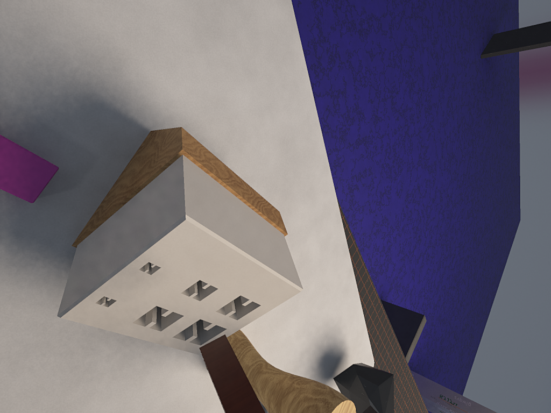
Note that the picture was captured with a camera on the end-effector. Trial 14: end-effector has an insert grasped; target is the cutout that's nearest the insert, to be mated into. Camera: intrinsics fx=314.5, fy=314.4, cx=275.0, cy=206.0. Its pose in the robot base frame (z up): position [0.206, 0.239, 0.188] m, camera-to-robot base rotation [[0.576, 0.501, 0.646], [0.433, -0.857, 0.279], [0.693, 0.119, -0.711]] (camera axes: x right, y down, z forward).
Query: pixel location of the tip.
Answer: (215, 349)
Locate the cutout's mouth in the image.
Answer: (199, 291)
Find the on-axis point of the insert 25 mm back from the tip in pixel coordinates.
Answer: (241, 407)
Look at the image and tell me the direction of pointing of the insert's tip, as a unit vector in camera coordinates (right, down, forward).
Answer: [-0.50, -0.42, 0.76]
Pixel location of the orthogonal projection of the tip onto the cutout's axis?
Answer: (204, 355)
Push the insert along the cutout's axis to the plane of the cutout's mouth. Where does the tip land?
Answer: (208, 284)
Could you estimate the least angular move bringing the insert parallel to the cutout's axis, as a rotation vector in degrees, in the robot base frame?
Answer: [20, 0, 0]
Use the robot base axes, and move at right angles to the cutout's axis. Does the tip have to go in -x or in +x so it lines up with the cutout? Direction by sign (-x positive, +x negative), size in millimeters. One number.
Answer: 0
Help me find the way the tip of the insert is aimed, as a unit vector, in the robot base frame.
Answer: [-0.01, 0.36, -0.93]
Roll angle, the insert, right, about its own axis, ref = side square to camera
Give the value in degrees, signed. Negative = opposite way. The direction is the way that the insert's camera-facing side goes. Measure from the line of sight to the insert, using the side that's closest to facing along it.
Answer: 4
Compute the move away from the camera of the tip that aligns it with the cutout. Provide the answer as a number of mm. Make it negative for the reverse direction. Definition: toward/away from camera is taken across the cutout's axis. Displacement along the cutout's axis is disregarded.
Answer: 4
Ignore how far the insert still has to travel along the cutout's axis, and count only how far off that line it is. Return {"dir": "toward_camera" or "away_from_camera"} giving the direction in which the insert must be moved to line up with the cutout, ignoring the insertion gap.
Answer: {"dir": "away_from_camera"}
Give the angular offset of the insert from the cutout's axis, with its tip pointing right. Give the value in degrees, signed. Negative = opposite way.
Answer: -15
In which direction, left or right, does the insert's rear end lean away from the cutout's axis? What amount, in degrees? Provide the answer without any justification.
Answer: right, 15°
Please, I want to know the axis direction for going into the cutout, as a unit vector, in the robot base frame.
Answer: [0.00, 0.66, -0.75]
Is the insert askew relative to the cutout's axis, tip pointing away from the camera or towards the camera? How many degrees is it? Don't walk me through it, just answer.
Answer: away, 14°
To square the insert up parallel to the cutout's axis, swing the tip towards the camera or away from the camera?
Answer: towards
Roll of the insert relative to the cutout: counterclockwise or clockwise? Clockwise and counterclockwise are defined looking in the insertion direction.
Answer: clockwise
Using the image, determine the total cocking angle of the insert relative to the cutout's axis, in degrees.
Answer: 20°
